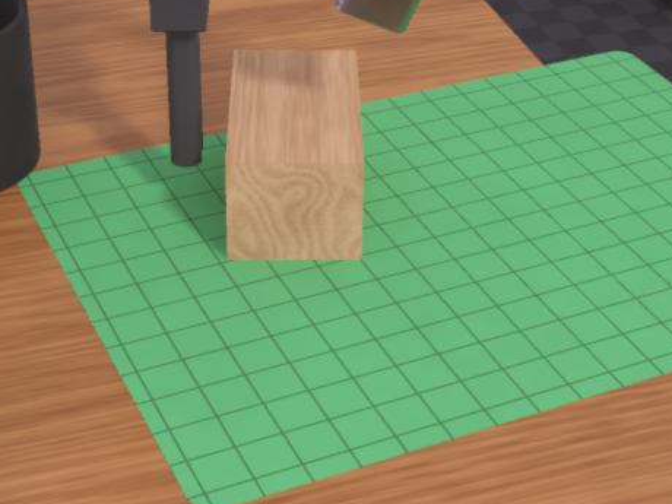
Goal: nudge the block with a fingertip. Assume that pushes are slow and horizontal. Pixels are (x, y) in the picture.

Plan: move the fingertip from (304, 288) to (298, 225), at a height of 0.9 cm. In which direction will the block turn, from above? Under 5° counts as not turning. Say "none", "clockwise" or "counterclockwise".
none
